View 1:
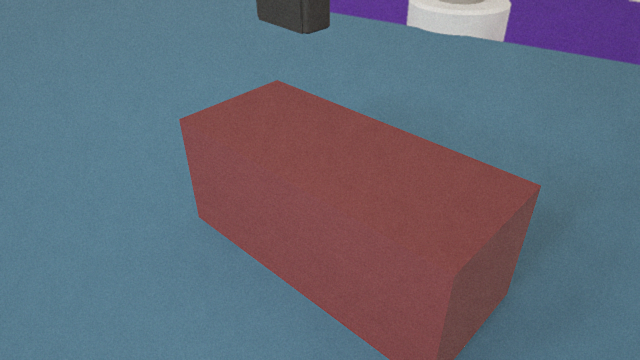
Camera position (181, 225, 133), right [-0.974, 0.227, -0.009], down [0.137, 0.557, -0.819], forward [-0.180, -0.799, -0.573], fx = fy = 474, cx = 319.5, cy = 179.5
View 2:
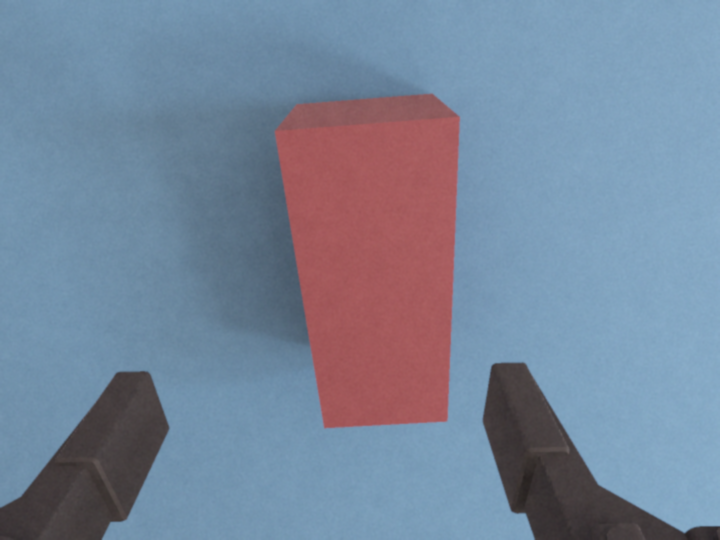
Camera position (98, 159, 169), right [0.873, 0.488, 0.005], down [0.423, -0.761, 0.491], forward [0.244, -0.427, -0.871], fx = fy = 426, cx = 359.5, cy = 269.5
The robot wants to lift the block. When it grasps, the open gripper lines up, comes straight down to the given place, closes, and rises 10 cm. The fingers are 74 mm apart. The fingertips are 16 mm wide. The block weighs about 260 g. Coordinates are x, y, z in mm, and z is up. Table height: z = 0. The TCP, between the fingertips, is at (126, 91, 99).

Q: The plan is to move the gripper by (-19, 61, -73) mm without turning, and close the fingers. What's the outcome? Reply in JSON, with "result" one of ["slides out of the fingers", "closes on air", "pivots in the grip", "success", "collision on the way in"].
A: {"result": "closes on air"}

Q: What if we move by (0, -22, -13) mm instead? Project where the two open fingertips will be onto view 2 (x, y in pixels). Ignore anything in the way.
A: (157, 415) and (423, 409)

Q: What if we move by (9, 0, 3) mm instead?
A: (194, 422) and (519, 415)

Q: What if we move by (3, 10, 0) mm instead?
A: (188, 376) and (525, 368)

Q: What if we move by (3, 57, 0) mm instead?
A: (273, 201) and (703, 189)

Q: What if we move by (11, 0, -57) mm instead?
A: (256, 288) and (468, 283)

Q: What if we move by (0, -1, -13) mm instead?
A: (181, 362) and (470, 356)

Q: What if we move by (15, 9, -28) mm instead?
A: (261, 326) and (521, 319)

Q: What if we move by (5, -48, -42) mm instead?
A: (183, 402) and (386, 398)
